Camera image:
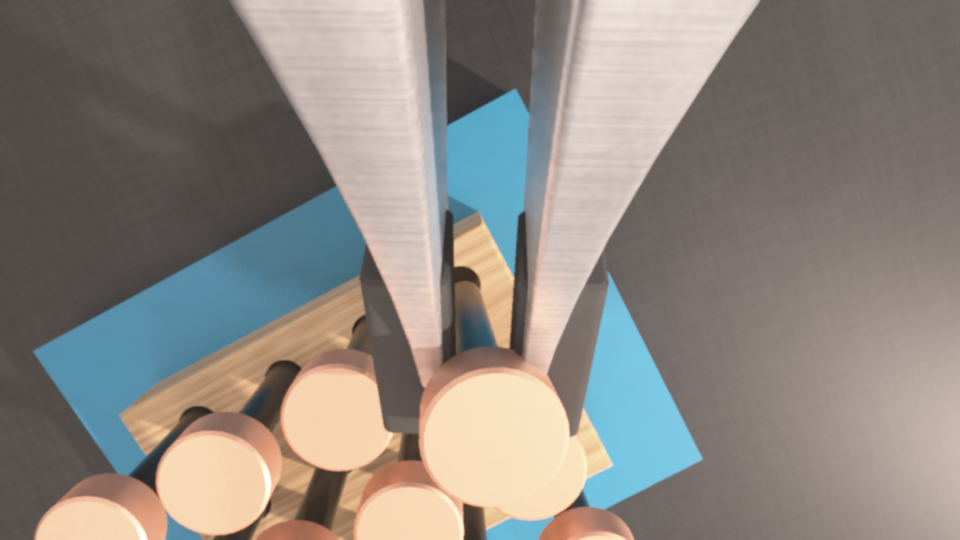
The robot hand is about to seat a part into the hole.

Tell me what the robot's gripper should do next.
Shift the part 0.6 mm left and 0.9 mm toward the top of the picture. Then guide it straight in.
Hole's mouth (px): (460, 285)
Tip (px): (464, 298)
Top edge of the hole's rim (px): (460, 265)
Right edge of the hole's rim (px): (481, 285)
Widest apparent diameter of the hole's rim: 41 px
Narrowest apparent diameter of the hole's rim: 40 px
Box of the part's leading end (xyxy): [447, 281, 481, 314]
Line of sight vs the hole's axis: 12 degrees
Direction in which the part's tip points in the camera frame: [-0.07, -0.21, 0.98]
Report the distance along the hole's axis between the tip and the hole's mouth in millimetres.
Hard to tell when looking along the axis: probably 0 to 13 mm. A side view would help.
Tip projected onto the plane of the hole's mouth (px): (463, 290)
